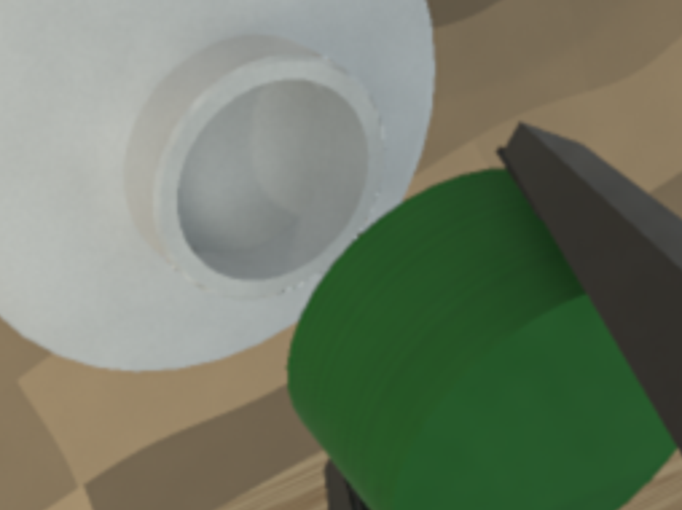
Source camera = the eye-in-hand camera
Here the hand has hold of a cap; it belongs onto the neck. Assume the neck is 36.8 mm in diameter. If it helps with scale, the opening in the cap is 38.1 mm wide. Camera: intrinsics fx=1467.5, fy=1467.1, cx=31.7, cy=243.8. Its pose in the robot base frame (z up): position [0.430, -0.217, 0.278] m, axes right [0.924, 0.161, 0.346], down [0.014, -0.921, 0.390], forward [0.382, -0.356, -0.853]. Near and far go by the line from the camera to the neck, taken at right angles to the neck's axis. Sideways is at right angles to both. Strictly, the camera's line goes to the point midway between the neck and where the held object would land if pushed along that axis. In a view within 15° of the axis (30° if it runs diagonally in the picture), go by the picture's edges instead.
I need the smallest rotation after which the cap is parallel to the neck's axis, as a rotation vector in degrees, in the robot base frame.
[-11, -4, 0]
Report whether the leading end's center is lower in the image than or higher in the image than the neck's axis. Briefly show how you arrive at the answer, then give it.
Leading end at (437, 314), neck at (274, 182)
Gap along the axis ≈ 39.5 mm
Pushed straight on, it lands at (273, 193)
Its miss has a component of 9.0 px down in the image
Scale that way ≈ 7.21 px/mm
Offset = 9.0 / 7.21 = 1.2 mm
Answer: lower
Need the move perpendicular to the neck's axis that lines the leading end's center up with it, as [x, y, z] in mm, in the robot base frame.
[-0.2, 1.6, 0.0]
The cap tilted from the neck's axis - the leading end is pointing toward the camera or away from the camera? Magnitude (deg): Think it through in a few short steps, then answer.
Leading end at (437, 314)
20 mm back along its center line: (545, 424)
If it were straight, that would be at (548, 396)
The difference has a component of 18.9 px away from the camera
At about 6.43 px/mm, that's 18.9 / 6.43 = 2.9 mm
Its tail end leans asin(2.9 / 20) = 8° that way, so its leading end points toward the camera
Answer: toward, 8 degrees
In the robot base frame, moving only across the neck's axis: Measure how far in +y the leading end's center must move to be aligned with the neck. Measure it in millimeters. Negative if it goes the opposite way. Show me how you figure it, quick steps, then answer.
Move down in the image ≈ -1.3 mm, along [-0.48, -0.88, 0.00]
Move away from the camera ≈ -1.0 mm, along [0.88, -0.48, 0.00]
y: -1.3 × -0.88 + -1.0 × -0.48 = 1.6 mm
Answer: 1.6
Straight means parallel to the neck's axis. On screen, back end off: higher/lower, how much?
Lower, 7°
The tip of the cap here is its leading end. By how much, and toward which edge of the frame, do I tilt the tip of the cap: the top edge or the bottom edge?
7° toward the bottom edge
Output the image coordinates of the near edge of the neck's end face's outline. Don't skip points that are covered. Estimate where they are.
(189, 119)
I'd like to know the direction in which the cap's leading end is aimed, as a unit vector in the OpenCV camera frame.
[-0.37, -0.55, 0.75]
